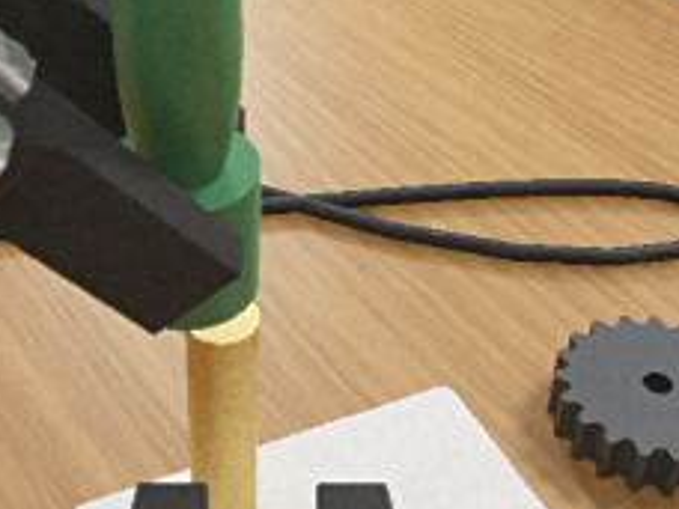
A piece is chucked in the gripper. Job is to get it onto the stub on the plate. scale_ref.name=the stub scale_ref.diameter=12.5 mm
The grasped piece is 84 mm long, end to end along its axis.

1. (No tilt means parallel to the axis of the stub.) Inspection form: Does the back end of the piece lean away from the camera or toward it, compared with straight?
The back end leans 3° toward the camera.
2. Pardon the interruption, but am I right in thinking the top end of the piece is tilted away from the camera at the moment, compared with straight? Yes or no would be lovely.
No
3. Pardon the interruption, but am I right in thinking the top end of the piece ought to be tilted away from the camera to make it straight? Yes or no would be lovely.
Yes
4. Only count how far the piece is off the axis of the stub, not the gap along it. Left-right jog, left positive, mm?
-5.4 mm
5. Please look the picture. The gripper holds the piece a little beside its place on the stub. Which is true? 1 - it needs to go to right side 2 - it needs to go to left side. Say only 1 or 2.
1
